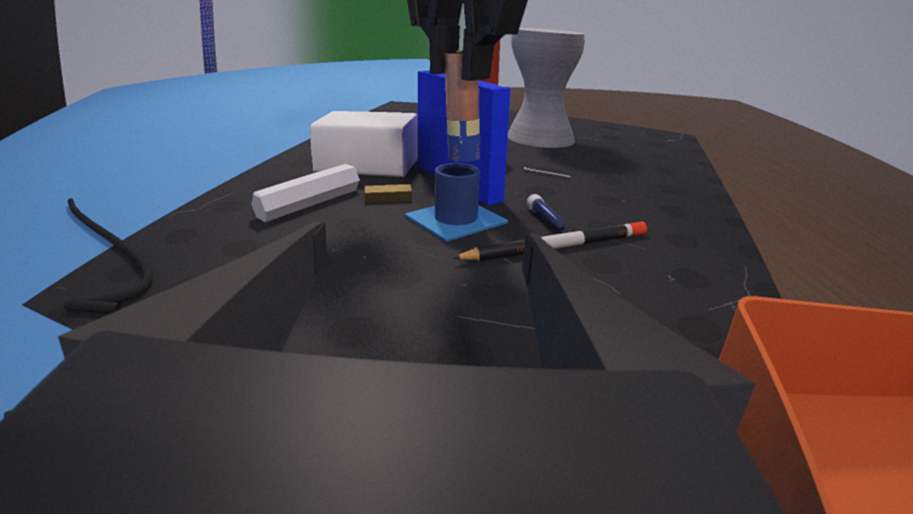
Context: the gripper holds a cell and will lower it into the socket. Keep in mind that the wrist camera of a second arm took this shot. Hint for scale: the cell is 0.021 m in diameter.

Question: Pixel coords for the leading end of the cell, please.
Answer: [464, 158]
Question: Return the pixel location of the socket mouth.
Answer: [457, 169]
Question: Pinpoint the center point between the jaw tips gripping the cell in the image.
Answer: [459, 75]
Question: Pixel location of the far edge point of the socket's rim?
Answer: [457, 164]
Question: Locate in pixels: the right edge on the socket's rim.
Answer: [474, 170]
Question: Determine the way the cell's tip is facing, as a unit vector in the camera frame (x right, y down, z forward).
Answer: [0.03, 0.91, 0.42]
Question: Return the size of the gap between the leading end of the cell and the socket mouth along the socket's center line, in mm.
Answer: 7.2 mm
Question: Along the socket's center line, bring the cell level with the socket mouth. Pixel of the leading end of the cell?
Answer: [463, 168]
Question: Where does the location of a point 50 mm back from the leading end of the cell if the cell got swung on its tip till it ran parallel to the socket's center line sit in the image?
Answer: [466, 83]
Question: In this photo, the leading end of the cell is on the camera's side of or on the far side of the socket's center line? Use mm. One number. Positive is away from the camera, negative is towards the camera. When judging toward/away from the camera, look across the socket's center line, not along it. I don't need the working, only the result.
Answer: 2.3
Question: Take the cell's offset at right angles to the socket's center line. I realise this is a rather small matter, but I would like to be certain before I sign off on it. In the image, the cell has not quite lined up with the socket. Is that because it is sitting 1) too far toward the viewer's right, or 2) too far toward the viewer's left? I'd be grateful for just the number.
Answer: 1
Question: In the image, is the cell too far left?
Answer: No
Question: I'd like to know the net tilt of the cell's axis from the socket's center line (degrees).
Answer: 4°
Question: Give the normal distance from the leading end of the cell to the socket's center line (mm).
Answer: 4.8 mm
